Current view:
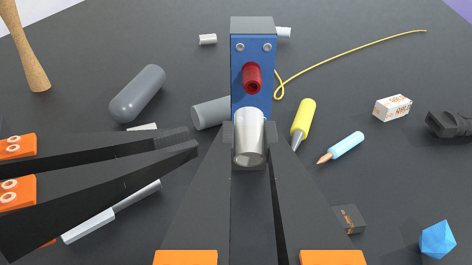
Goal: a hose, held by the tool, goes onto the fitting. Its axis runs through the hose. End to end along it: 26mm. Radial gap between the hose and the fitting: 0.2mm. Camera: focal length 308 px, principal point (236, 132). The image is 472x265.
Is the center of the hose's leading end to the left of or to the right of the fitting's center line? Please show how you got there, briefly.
Leading end at (248, 114), fitting at (252, 87)
Gap along the axis ≈ 26.1 mm
Pushed straight on, it lands at (247, 89)
Its miss has a component of 5.3 px to the left
Scale that way ≈ 1.75 px/mm
Offset = 5.3 / 1.75 = 3.0 mm
Answer: Left

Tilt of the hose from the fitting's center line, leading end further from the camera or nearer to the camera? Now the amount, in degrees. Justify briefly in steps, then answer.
If it were straight, the hose would be seen about 34° from end-on
It's seen about 54° from end-on
Its tail end leans 54 - 34 = 20° further from the camera, so its leading end points nearer to the camera
Answer: Nearer, 20°

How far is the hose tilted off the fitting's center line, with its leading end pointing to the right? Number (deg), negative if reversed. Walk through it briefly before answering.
Leading end at (248, 114)
20 mm back along its center line: (249, 149)
If it were straight, that would be at (250, 139)
The difference has a component of 1.8 px to the left
At about 2.15 px/mm, that's 1.8 / 2.15 = 0.8 mm
Its tail end leans asin(0.8 / 20) = 2° that way, so its leading end points to the right
Answer: 2
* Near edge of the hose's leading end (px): (247, 106)
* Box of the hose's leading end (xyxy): [234, 106, 263, 123]
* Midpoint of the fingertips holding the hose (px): (248, 127)
